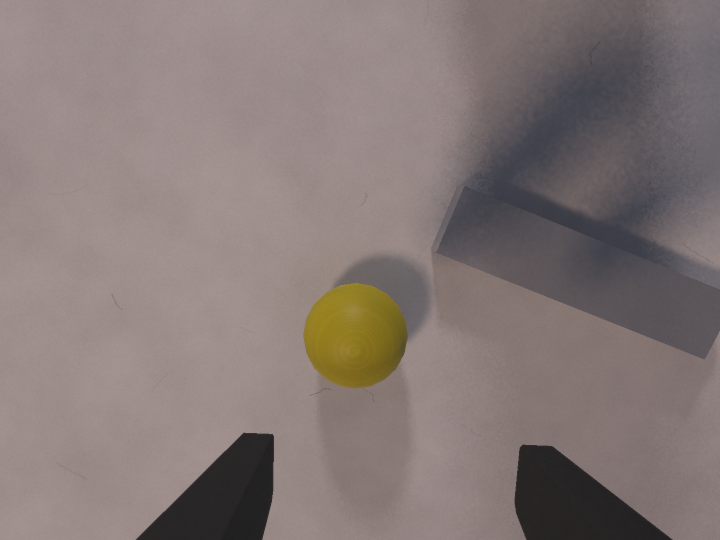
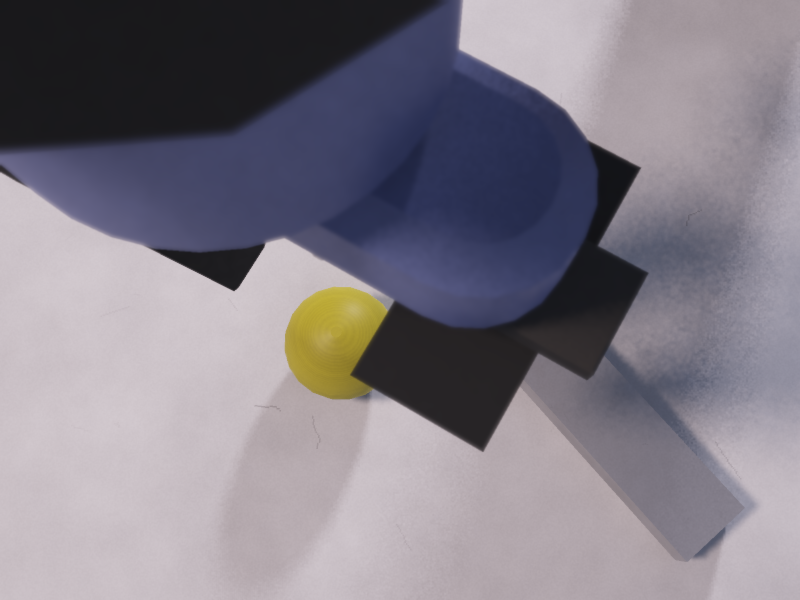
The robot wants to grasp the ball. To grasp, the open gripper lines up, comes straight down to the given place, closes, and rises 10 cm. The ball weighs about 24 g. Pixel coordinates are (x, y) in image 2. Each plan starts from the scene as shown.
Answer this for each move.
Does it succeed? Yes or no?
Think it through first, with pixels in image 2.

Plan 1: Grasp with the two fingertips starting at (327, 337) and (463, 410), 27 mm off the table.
Way in: a finger hits the ball at (325, 326).
Answer: No

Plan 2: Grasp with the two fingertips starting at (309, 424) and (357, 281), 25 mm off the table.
Way in: clear.
The fingers overlap it by 18 mm from their tips.
Width at the pads: 41 mm
Once gripped, the pads press on it about 10° from head-on.
Weight: about 24 g
Center of mass: (341, 343), 1 mm horizontally from the middle of where it's gripped
The pads can hold that.
Answer: Yes

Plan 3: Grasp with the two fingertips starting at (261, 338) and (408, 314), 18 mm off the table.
Way in: clear.
The fingers overlap it by 25 mm from their tips.
Width at the pads: 42 mm
Once gripped, the pads press on it head-on.
Weight: about 24 g
Center of mass: (341, 343), 7 mm horizontally from the middle of where it's gripped
The pads can hold that.
Answer: Yes
